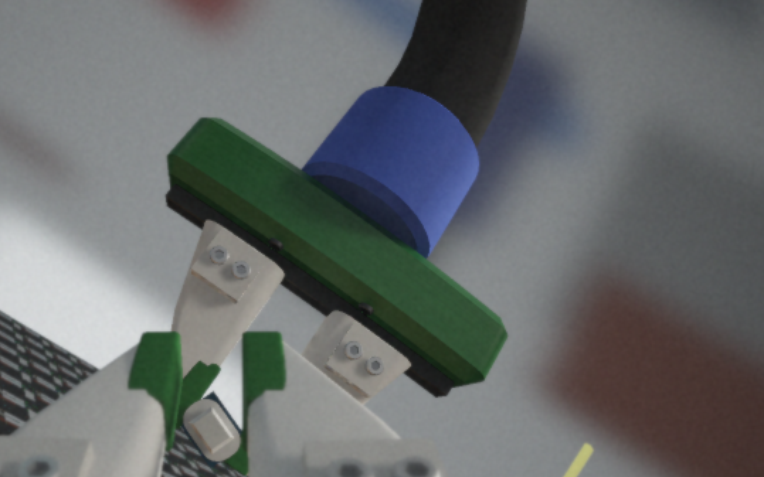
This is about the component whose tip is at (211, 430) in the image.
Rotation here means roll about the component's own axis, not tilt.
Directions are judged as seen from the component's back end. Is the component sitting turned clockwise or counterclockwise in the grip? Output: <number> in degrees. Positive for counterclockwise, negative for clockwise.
19

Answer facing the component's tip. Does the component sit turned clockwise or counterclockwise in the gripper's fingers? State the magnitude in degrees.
19° clockwise

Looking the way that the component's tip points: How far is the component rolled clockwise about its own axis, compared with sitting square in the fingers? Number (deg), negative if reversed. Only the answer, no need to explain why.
-19
